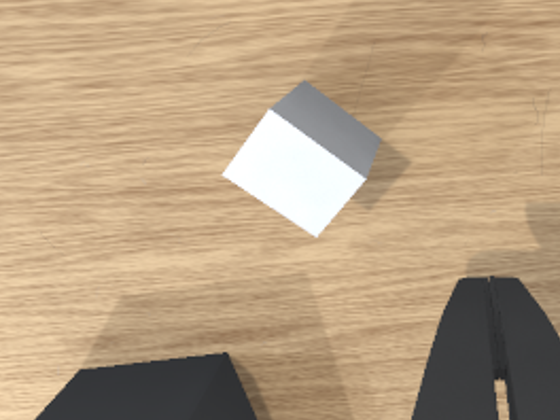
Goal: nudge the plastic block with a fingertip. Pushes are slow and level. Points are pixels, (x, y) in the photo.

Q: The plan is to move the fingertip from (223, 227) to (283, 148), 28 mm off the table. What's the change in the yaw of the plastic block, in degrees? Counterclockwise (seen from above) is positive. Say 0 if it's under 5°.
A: -21
